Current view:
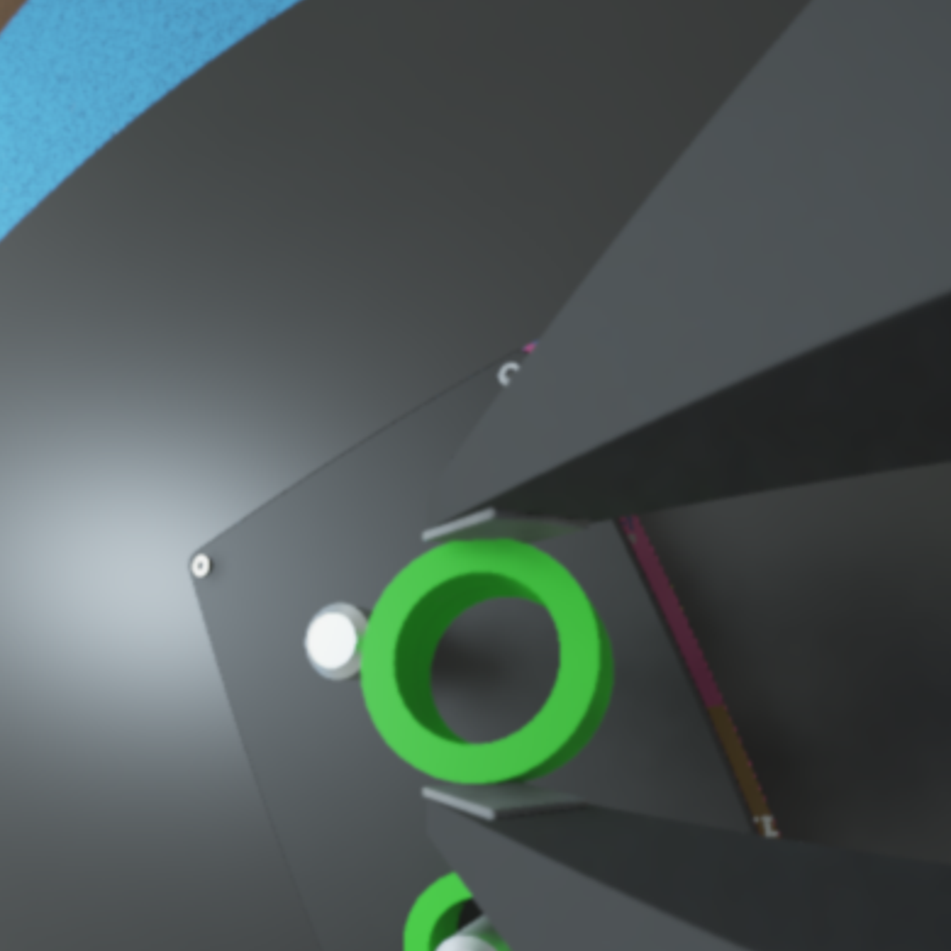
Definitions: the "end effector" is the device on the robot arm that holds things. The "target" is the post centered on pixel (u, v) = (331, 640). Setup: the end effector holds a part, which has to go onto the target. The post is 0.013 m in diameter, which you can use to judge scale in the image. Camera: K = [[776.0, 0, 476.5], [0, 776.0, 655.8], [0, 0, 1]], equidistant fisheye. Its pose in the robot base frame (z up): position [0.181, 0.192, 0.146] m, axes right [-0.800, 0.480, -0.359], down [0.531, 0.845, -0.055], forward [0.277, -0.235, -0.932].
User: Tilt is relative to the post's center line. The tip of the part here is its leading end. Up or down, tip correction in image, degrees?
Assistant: Up 7°

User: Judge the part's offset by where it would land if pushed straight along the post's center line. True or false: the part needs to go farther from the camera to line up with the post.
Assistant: True

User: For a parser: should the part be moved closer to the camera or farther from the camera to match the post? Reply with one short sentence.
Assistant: It should be moved farther from the camera.

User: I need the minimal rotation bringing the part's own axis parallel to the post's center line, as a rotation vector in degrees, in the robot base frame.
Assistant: [-4, 6, 0]

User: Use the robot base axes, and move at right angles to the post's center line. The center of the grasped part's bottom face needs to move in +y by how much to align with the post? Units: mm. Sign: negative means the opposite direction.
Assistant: -22

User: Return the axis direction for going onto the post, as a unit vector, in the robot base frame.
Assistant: [0.00, 0.00, -1.00]
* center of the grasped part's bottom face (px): (503, 672)
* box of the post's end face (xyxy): [309, 614, 354, 666]
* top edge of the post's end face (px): (335, 614)
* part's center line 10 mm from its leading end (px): (482, 661)
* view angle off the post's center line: 32°
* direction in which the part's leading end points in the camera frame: [0.30, 0.17, 0.94]
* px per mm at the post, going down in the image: 5.9

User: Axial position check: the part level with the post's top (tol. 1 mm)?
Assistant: no
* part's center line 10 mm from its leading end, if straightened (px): (478, 670)
